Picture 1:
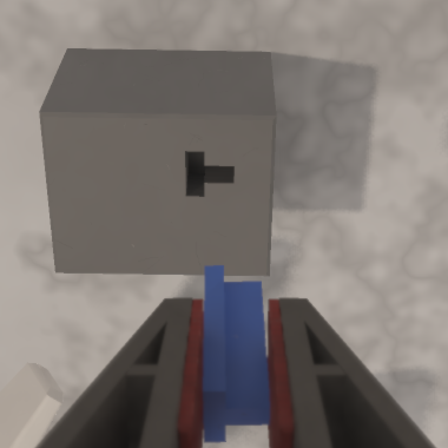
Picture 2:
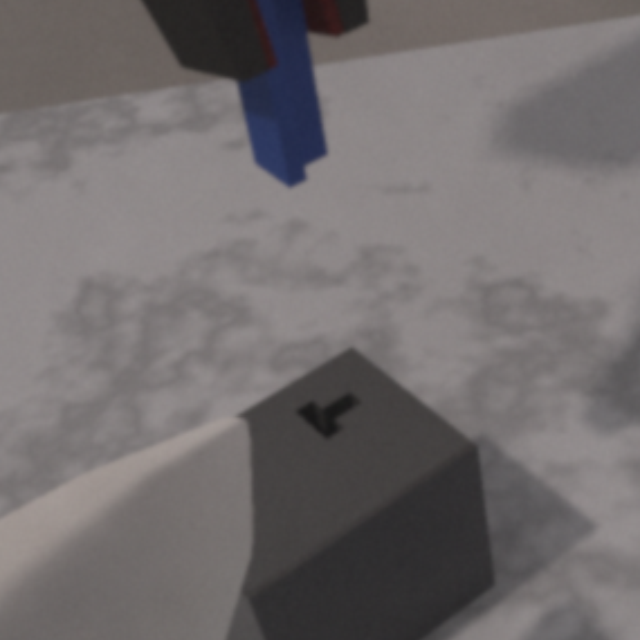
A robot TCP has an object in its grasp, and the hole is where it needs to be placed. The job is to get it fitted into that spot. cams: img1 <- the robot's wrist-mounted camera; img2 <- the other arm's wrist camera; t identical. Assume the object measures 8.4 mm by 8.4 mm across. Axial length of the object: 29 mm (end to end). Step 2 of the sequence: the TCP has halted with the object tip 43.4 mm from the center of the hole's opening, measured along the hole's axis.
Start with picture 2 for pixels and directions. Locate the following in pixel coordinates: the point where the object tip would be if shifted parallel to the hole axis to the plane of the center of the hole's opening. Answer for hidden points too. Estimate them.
(351, 393)
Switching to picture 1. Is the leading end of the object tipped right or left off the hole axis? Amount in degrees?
left, 1°
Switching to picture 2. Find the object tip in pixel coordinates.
(297, 163)
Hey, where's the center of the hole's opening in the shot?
(333, 411)
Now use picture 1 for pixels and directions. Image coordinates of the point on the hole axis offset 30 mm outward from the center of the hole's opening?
(205, 252)
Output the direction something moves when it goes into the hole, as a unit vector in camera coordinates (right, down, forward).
[0.00, -0.57, 0.82]
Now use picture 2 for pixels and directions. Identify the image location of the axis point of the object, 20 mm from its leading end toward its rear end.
(270, 22)
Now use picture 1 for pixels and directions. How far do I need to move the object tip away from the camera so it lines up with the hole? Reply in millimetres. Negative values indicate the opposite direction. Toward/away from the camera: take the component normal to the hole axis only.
1
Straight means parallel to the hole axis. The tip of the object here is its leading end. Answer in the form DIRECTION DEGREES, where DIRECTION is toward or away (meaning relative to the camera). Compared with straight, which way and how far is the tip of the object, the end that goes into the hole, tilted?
toward 2
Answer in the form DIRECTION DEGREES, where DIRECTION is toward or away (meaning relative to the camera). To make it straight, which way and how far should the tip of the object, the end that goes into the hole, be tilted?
away 2
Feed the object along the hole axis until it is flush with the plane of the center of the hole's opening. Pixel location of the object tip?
(233, 168)
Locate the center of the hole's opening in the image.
(209, 174)
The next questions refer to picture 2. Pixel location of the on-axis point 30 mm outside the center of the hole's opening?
(295, 261)
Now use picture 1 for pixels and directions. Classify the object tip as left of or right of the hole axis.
right
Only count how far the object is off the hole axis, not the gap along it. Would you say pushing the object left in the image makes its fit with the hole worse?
No
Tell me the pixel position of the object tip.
(233, 289)
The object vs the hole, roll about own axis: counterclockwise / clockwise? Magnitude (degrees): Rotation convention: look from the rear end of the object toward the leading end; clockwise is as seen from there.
counterclockwise, 1°
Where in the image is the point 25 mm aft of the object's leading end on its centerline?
(236, 394)
